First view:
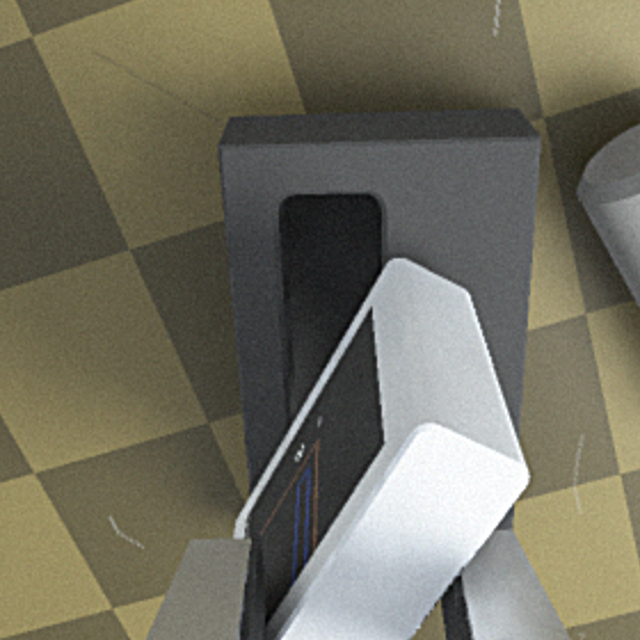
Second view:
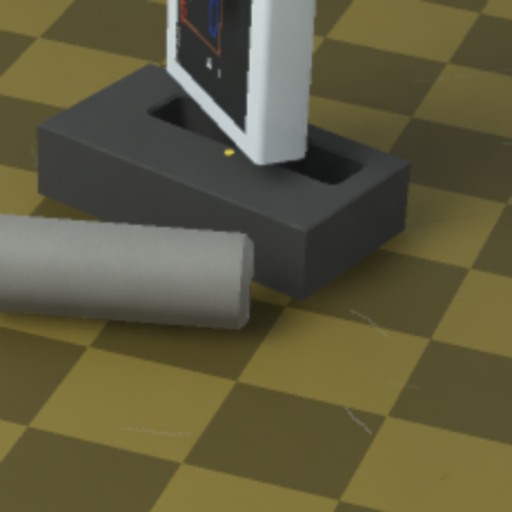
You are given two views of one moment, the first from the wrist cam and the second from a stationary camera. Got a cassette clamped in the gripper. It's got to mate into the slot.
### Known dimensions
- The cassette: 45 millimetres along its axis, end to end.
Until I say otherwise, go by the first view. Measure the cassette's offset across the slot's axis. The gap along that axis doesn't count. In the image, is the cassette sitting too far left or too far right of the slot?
Right

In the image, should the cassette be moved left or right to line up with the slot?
Left

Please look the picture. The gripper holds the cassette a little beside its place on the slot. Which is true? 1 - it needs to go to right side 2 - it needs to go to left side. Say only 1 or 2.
2

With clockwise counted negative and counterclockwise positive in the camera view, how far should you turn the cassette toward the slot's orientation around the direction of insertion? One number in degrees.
+30°

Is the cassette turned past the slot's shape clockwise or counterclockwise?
clockwise

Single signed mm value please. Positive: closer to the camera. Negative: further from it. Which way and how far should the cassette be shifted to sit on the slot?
5.7

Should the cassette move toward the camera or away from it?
toward

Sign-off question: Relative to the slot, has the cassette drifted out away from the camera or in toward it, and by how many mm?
Out away from the camera, 5.7 mm

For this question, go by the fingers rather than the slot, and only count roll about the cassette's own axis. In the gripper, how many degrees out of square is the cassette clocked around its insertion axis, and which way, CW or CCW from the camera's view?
30° CW

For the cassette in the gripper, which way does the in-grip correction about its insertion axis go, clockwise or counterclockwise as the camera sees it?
counterclockwise
